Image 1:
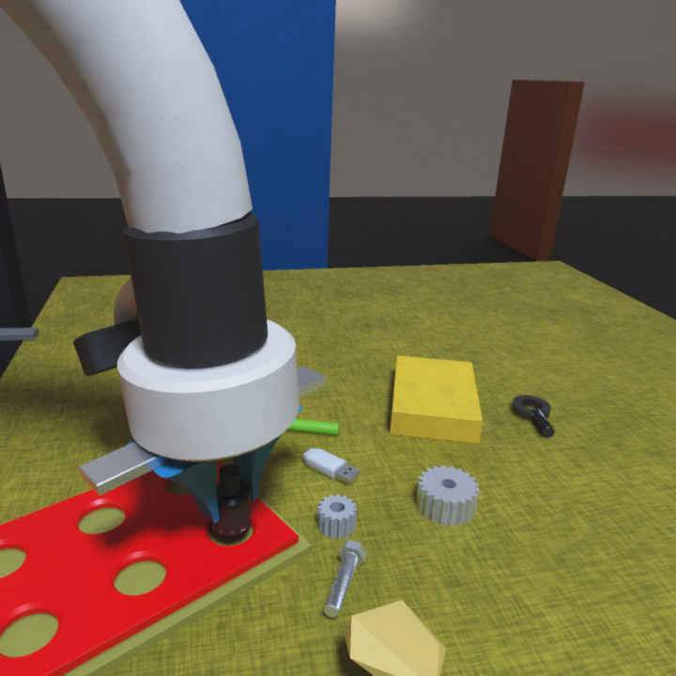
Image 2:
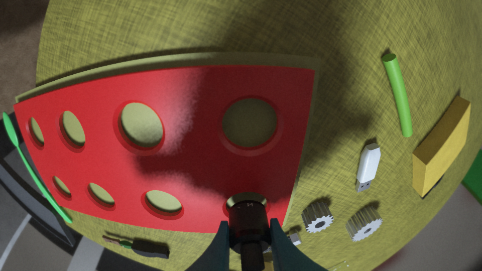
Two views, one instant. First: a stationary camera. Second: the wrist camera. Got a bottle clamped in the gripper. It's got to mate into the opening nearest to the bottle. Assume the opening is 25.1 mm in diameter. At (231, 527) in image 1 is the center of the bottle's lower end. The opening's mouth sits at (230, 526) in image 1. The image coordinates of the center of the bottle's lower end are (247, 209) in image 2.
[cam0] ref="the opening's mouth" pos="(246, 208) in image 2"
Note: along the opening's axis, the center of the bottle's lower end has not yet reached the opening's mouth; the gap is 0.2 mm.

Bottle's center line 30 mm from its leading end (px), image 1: (229, 483)
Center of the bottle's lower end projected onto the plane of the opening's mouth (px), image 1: (231, 527)
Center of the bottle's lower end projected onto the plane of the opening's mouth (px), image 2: (247, 209)
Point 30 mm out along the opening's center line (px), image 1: (228, 483)
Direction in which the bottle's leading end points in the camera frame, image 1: [-0.04, 0.91, 0.41]
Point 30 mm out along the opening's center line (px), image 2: (251, 253)
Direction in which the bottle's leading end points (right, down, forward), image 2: [-0.05, -0.46, 0.89]
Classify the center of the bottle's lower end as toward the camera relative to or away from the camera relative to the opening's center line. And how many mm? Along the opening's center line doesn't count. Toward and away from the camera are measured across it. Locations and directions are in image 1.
Toward, 1 mm
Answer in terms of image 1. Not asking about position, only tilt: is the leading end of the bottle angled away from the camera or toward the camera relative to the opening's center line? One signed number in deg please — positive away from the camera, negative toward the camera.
0
